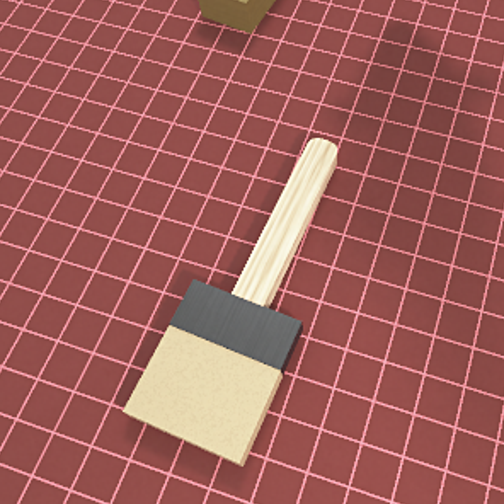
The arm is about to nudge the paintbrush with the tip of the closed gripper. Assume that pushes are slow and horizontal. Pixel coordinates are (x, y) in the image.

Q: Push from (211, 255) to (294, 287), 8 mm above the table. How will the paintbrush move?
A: It slides, and turns clockwise by about 25° (seen from above).

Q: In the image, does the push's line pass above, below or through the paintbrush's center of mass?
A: Above it

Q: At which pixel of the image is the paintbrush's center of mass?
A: (244, 313)

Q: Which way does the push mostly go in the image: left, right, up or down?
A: right
